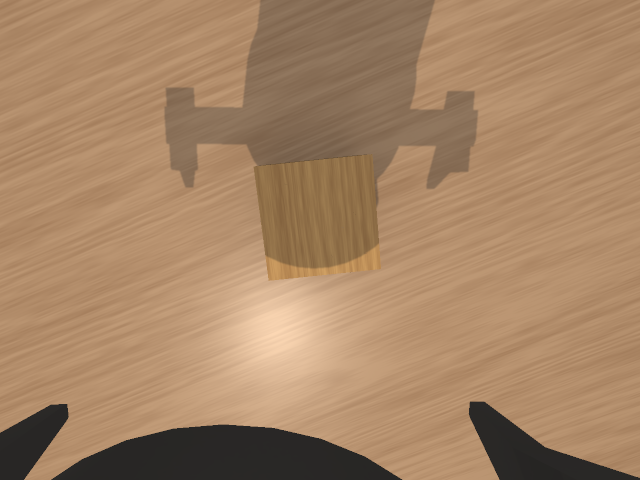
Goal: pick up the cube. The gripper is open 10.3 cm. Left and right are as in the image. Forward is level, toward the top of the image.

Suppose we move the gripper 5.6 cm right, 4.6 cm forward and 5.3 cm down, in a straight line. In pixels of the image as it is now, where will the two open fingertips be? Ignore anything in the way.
(294, 206) and (574, 208)

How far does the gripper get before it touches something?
All the way

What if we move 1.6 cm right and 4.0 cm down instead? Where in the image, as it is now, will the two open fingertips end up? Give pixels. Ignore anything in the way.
(180, 340) and (470, 340)

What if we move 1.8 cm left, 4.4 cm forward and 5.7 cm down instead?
(94, 211) and (371, 212)
